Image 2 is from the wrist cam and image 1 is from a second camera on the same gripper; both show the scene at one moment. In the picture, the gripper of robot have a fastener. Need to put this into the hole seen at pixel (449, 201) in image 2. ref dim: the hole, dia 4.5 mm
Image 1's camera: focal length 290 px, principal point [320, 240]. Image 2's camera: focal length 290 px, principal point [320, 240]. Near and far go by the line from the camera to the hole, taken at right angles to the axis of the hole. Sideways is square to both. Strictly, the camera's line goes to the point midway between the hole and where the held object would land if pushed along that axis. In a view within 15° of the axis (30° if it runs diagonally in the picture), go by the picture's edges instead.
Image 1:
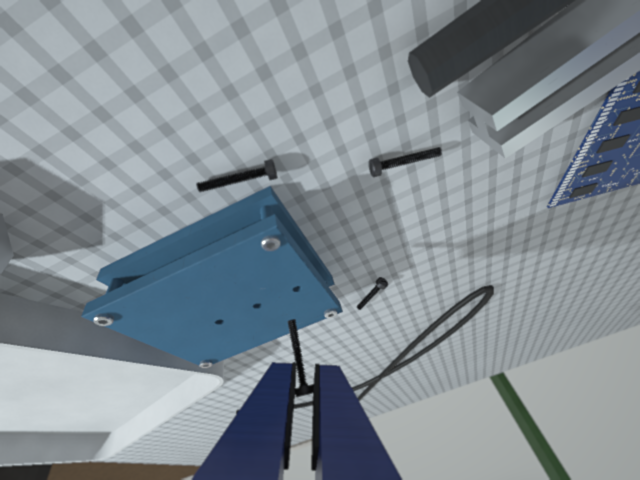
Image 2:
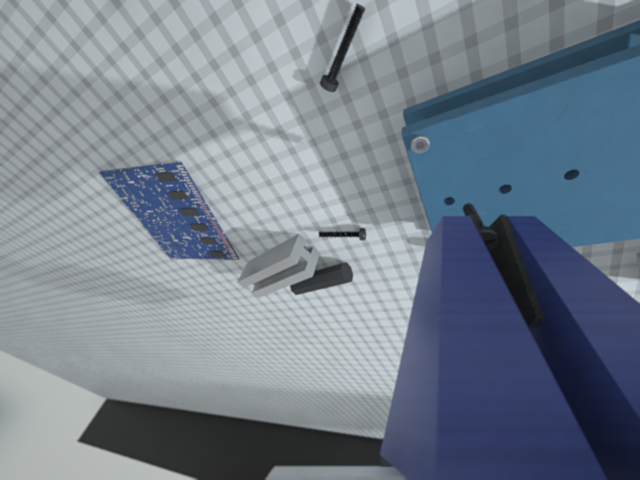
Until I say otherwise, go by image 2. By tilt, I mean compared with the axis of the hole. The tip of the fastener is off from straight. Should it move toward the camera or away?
toward

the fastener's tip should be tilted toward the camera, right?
yes

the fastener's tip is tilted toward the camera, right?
no

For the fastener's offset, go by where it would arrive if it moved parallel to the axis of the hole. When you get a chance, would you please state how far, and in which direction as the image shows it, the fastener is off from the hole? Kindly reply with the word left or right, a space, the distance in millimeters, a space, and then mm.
right 6.3 mm

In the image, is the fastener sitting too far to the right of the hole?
Yes

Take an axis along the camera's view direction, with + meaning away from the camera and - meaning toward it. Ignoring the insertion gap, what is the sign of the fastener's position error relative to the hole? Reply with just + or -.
-

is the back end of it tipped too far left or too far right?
right

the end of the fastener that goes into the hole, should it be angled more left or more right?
right
